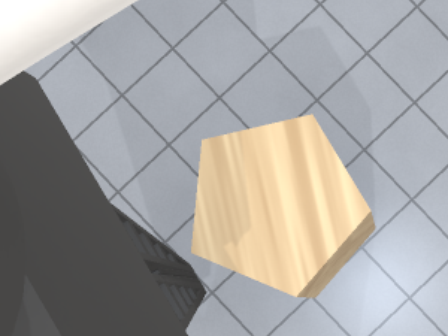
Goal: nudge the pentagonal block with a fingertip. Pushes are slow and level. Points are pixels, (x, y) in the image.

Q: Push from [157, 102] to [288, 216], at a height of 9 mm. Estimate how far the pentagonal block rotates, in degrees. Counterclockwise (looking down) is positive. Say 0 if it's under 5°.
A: 0
